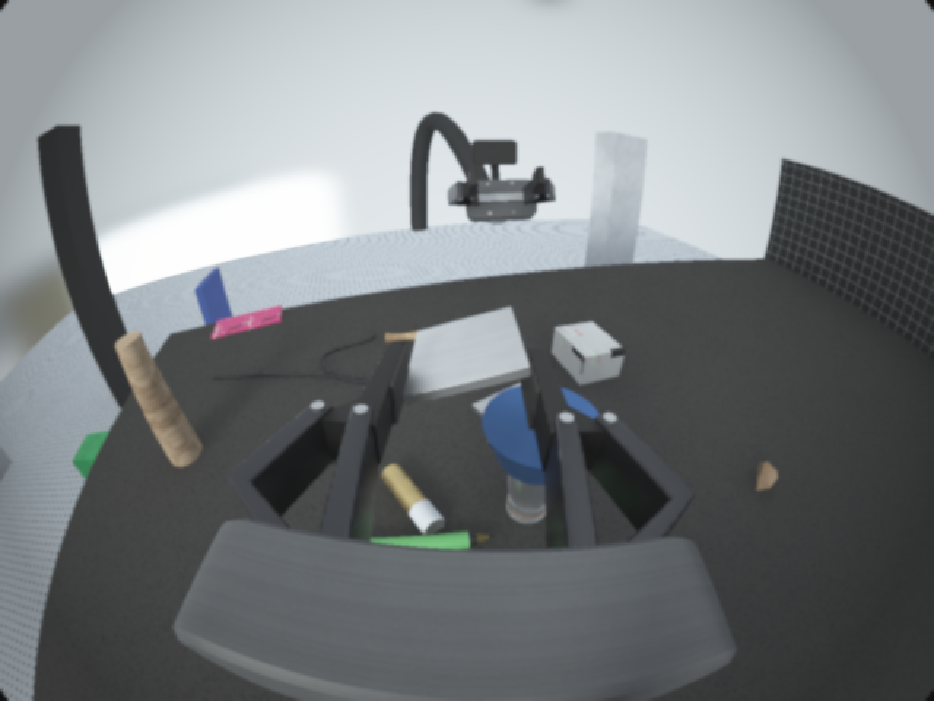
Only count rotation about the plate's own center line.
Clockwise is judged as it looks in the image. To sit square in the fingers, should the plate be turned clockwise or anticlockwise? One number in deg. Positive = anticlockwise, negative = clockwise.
-18
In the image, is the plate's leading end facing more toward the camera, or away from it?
Away
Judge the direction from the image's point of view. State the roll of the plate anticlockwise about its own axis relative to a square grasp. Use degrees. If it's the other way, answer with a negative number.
18
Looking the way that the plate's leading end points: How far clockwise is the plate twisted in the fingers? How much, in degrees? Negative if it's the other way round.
-18
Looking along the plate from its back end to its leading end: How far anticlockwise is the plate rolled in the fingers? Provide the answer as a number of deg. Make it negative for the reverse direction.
18
